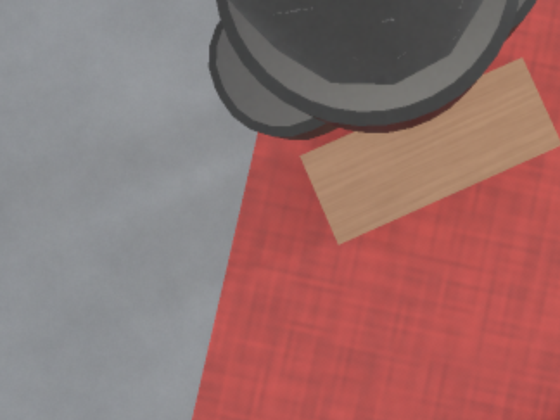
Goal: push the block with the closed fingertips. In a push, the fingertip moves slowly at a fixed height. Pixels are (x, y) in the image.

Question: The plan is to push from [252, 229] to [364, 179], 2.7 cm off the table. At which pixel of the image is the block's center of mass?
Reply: [429, 151]

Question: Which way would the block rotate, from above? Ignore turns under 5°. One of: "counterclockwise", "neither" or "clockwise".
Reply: neither
